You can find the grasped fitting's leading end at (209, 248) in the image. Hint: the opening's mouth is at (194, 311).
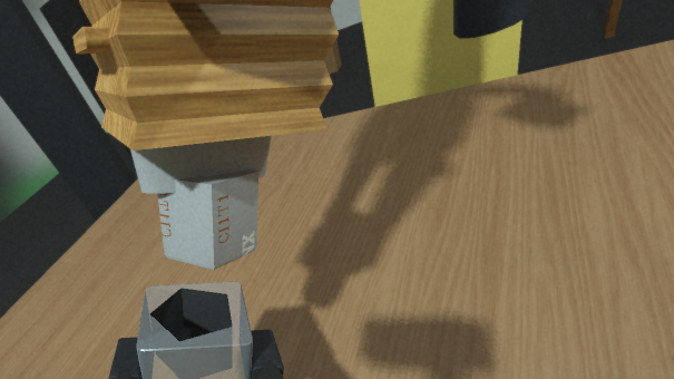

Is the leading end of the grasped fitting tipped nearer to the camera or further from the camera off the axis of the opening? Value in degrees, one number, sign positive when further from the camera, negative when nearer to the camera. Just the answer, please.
-4

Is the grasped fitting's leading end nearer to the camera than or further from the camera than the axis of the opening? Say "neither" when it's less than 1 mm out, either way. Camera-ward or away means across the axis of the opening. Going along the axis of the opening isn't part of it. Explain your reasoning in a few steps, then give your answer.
Leading end at (209, 248), opening at (194, 311)
Gap along the axis ≈ 26.0 mm
Pushed straight in, it lands at (211, 319)
Its miss has a component of 9.0 px nearer to the camera
Scale that way ≈ 1.95 px/mm
Offset = 9.0 / 1.95 = 4.6 mm
So: nearer

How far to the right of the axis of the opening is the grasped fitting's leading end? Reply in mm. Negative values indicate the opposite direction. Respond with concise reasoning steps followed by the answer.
Leading end at (209, 248), opening at (194, 311)
Gap along the axis ≈ 26.0 mm
Pushed straight in, it lands at (211, 319)
Its miss has a component of 17.3 px to the right
Scale that way ≈ 3.05 px/mm
Offset = 17.3 / 3.05 = 5.7 mm
So: 5.7

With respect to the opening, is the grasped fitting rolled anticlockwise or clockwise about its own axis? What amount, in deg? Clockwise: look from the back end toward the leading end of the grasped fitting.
anticlockwise, 20°

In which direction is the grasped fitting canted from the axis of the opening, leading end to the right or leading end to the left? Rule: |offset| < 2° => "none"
none

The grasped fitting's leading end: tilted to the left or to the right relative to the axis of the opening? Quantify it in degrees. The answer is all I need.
0°
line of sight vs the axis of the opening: 51°
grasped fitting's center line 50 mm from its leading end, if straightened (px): (202, 33)
